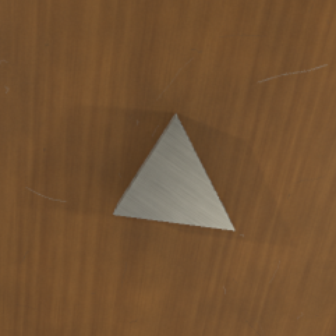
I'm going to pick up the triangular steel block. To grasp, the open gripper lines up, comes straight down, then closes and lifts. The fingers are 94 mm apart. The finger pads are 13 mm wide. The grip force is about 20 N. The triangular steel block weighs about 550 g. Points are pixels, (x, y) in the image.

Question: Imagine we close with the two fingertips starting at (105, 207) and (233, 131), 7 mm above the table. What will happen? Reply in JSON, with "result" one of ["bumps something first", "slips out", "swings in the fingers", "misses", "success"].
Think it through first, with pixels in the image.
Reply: Way in: clear.
The fingers overlap it by 23 mm from their tips.
Width at the pads: 61 mm
Once gripped, the pads press on it head-on.
Weight: about 550 g
Center of mass: (174, 184), 14 mm horizontally from the middle of where it's gripped
The pads can hold that.
Answer: {"result": "success"}
